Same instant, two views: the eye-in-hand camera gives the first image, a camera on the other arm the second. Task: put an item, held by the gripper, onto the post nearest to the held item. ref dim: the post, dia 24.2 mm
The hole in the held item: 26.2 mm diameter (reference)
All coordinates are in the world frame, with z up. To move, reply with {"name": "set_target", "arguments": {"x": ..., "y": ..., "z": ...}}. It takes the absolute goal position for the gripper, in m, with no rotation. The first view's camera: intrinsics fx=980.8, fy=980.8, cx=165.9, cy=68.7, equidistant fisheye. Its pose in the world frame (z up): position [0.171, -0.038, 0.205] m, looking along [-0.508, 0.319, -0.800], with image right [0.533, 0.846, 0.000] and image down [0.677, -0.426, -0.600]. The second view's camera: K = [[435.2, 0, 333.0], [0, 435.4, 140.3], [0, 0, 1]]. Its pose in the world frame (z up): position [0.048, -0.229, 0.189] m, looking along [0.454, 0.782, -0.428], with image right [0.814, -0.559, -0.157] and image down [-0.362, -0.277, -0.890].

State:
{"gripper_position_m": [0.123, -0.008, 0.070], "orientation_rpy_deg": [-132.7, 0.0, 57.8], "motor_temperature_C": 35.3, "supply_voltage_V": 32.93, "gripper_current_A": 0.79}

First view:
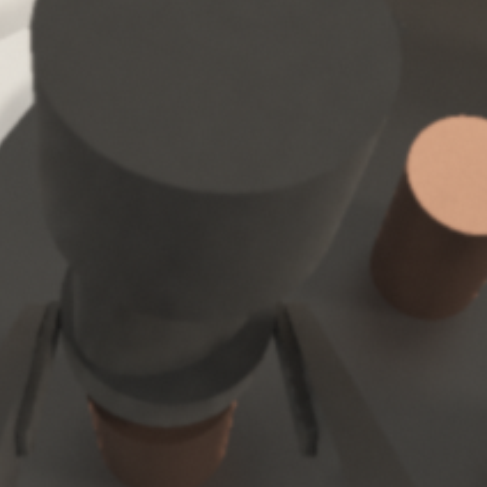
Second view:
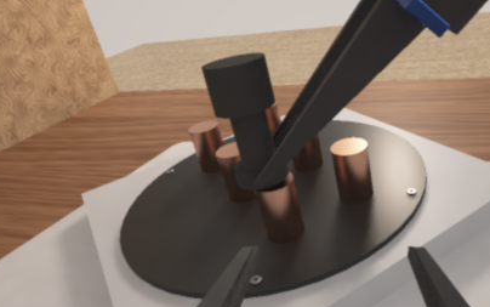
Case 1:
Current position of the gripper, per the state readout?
[0.123, -0.008, 0.070]
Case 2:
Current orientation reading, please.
[-132.7, 0.0, 57.8]
